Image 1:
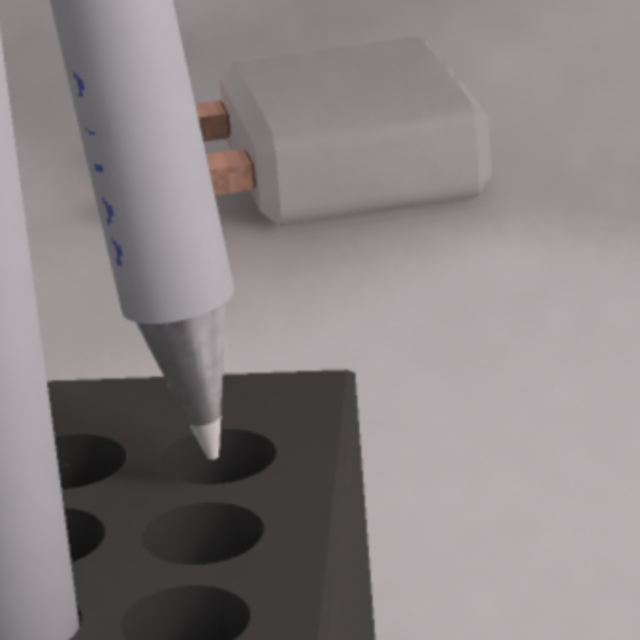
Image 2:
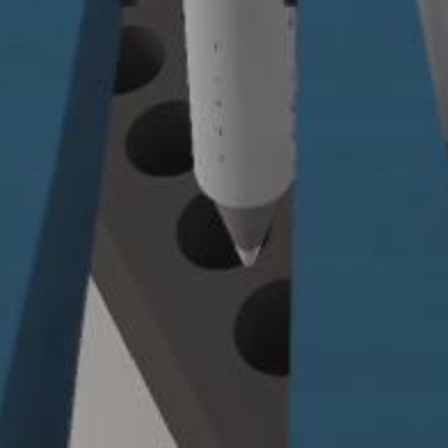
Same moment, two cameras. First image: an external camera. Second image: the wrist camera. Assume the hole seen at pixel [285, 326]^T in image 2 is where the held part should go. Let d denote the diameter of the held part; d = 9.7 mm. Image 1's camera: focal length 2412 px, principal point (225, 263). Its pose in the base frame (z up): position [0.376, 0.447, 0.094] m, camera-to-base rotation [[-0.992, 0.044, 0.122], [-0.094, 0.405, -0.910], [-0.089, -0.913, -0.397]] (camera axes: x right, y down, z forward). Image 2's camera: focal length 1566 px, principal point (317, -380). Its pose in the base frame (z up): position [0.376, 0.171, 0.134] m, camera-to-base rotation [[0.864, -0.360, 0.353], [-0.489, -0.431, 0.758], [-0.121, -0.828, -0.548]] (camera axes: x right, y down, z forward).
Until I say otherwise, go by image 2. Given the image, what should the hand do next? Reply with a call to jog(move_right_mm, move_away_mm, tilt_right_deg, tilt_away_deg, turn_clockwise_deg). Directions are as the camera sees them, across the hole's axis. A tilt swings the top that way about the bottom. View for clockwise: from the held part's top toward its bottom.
jog(2.1, -5.7, -7, 1, 0)
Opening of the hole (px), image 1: (218, 456)
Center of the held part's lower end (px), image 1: (212, 456)
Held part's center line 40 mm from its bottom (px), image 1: (114, 13)
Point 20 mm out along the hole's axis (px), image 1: (197, 250)
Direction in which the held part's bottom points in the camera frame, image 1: [0.20, 0.92, 0.34]
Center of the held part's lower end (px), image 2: (249, 262)
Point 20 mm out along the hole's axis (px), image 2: (256, 197)
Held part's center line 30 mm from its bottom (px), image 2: (241, 52)
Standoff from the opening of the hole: 3 mm
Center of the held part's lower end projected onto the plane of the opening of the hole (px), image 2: (253, 281)
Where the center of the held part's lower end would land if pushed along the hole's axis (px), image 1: (216, 489)
